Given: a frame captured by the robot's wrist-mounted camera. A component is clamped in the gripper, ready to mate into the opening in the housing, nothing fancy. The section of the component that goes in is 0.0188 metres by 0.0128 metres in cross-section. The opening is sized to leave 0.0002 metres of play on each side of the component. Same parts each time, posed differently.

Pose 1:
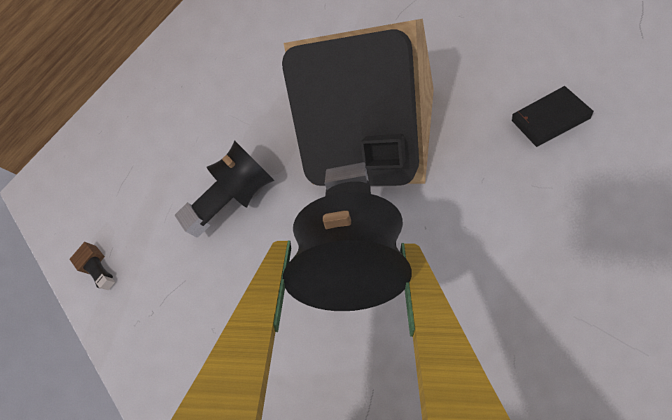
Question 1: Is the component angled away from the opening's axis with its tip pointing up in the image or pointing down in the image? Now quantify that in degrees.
Up, 7.4 degrees
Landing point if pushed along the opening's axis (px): (366, 154)
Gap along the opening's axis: 32 mm

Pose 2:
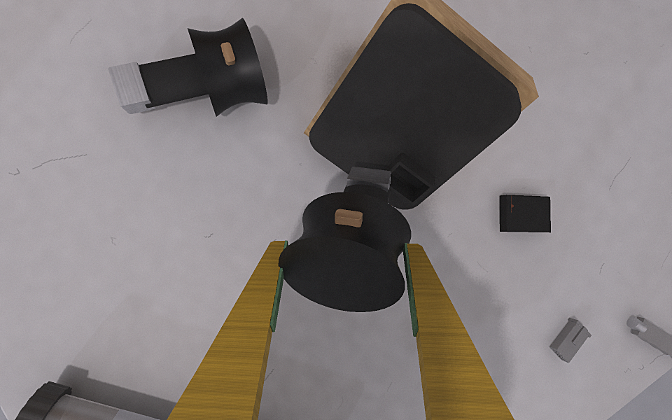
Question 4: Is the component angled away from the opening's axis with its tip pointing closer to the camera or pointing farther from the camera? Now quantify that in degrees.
Farther, 5.1 degrees
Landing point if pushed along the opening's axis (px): (375, 169)
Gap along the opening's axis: 9 mm

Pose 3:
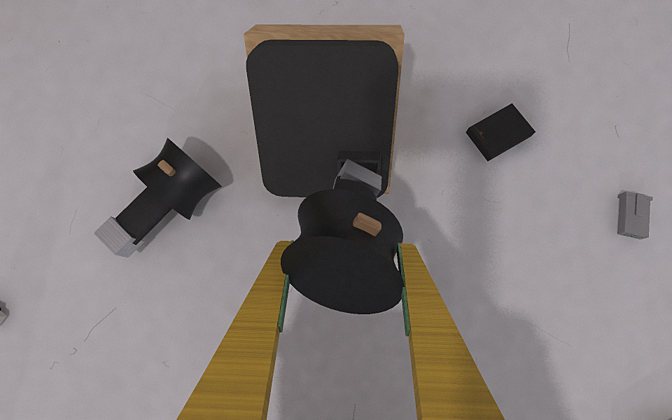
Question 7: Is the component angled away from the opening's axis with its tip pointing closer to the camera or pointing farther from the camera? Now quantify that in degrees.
Farther, 0.1 degrees
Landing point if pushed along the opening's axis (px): (358, 163)
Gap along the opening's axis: 13 mm

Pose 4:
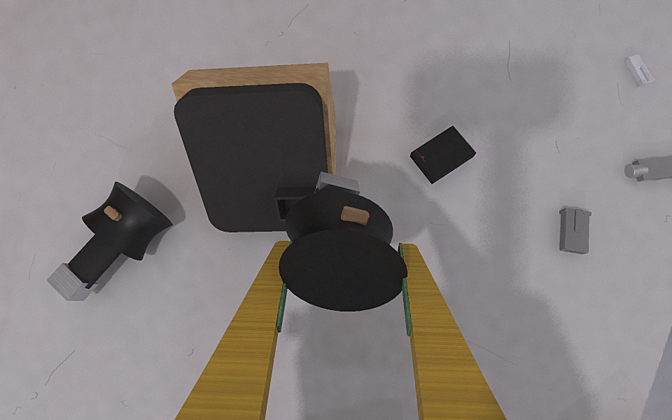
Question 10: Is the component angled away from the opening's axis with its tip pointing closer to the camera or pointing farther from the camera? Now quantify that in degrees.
Farther, 7.6 degrees
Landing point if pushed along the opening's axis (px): (335, 181)
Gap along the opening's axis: 5 mm
